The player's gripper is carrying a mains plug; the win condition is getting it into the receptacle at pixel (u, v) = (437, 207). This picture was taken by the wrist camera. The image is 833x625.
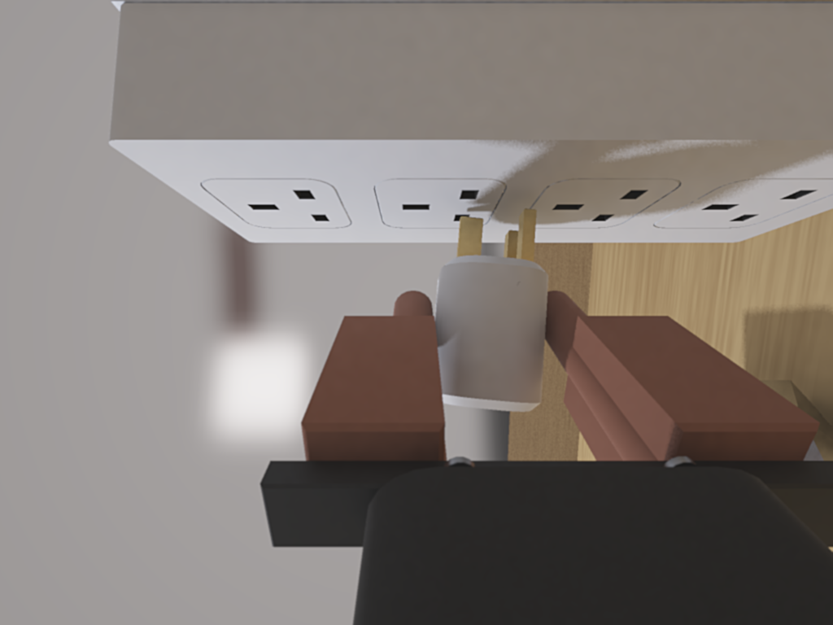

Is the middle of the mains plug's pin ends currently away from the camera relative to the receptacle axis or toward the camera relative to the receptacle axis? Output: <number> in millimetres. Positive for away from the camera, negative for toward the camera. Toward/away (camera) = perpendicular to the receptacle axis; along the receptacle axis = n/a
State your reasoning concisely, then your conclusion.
Tip at [492, 220], receptacle at [437, 207]
Gap along the axis ≈ 3.6 mm
Pushed straight in, it lands at [492, 210]
Its miss has a component of 5.7 px away from the camera
Scale that way ≈ 1.02 px/mm
Offset = 5.7 / 1.02 = 5.6 mm
=> 5.6
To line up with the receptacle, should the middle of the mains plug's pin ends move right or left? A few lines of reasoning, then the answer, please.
Tip at [492, 220], receptacle at [437, 207]
Gap along the axis ≈ 3.6 mm
Pushed straight in, it lands at [492, 210]
Its miss has a component of 54.9 px right
Scale that way ≈ 2.87 px/mm
Offset = 54.9 / 2.87 = 19.1 mm
=> Left
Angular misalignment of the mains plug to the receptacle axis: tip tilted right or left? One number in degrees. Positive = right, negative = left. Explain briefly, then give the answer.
Tip at [492, 220]
50 mm back along its center line: [482, 362]
If it were straight, that would be at [495, 362]
The difference has a component of 13.4 px left
At about 2.98 px/mm, that's 13.4 / 2.98 = 4.5 mm
Its rear end leans asin(4.5 / 50) = 5° that way, so its tip points right
=> 5
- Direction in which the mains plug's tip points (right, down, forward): [0.09, -0.99, 0.11]
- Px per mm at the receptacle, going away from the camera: 1.1
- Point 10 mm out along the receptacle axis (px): [437, 235]
